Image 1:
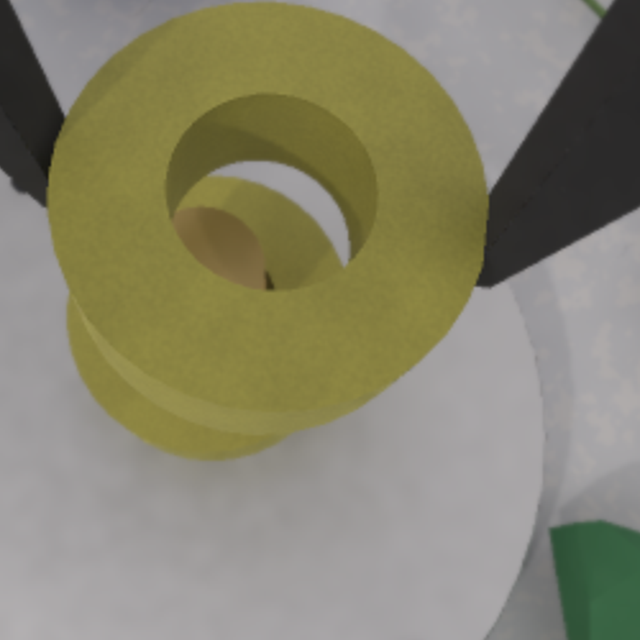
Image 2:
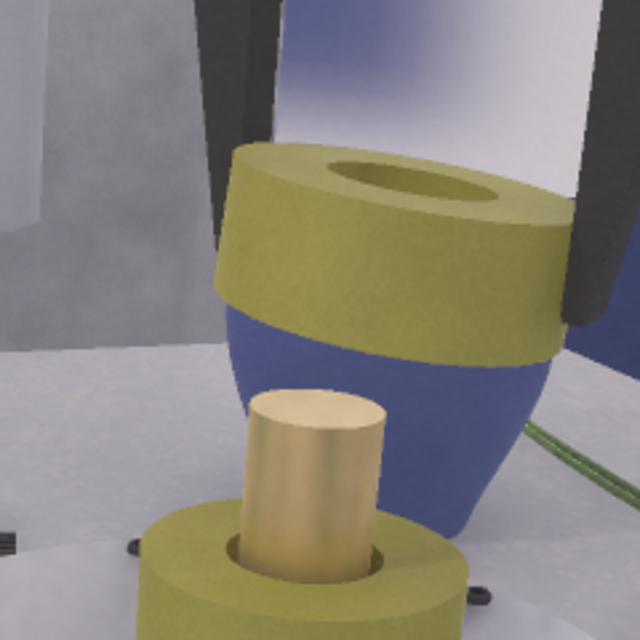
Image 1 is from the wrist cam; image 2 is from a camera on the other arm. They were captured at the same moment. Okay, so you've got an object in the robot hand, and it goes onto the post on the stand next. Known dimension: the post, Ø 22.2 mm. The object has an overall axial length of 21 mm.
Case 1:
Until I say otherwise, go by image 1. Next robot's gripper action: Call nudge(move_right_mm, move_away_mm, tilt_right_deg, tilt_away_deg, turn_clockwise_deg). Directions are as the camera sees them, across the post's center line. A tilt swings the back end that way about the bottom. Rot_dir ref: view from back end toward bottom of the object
nudge(-10.0, 3.0, -5, 0, 0)
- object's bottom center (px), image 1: (259, 243)
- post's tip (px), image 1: (198, 268)
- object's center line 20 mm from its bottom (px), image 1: (272, 190)
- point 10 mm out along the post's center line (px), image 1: (194, 250)
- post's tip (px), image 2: (317, 407)
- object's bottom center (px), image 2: (387, 312)
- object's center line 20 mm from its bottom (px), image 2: (411, 186)
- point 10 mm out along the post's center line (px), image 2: (323, 348)
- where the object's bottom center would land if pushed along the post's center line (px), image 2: (376, 420)
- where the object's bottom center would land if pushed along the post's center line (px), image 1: (260, 276)
